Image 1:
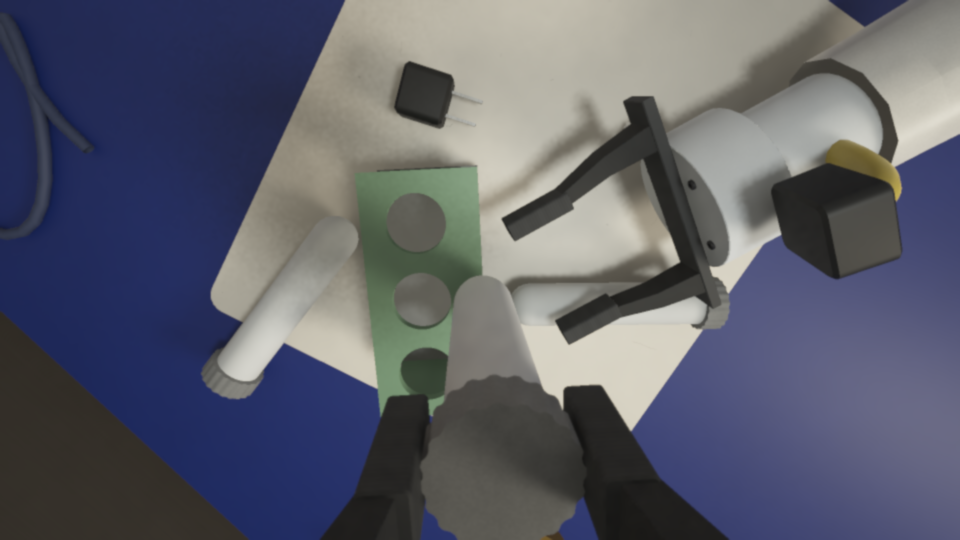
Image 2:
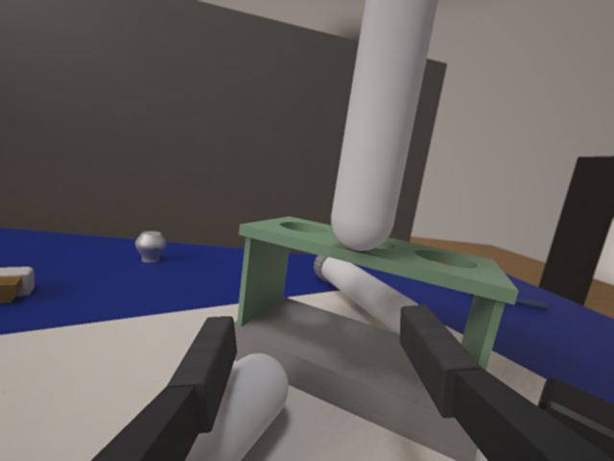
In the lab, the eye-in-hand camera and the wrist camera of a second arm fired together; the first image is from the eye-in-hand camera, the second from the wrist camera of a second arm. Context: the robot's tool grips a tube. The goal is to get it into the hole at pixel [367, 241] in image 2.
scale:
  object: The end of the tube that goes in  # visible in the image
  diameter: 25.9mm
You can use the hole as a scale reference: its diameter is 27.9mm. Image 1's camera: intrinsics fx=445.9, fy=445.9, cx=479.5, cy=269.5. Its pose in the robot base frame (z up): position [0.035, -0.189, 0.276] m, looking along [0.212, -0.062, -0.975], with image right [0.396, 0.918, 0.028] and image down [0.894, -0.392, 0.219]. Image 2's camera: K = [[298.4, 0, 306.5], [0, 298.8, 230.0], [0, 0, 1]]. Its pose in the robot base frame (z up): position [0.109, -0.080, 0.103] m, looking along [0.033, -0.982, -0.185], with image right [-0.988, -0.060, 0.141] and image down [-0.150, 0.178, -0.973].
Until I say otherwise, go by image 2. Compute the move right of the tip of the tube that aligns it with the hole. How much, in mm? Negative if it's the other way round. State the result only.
4
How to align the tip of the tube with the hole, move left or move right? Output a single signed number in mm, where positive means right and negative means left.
4
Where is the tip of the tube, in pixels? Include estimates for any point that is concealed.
(356, 248)
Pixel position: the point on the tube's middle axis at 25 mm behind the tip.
(367, 190)
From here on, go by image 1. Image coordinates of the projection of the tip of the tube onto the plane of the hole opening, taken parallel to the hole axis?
(482, 295)
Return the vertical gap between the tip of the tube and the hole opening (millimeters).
1
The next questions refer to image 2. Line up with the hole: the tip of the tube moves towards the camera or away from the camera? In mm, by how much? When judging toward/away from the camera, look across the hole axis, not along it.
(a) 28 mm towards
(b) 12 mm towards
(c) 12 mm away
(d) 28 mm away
d
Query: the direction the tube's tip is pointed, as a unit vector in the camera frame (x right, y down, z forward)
[-0.14, 0.97, 0.18]
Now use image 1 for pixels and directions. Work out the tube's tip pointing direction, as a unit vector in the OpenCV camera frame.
[-0.03, -0.22, 0.98]
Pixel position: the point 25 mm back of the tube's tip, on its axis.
(484, 313)
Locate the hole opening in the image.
(421, 301)
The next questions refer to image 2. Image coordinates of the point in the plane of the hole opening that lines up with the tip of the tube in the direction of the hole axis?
(356, 251)
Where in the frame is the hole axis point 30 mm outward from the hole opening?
(378, 183)
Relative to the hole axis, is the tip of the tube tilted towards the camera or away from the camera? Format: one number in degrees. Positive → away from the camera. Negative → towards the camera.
0
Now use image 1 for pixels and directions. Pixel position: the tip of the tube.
(482, 296)
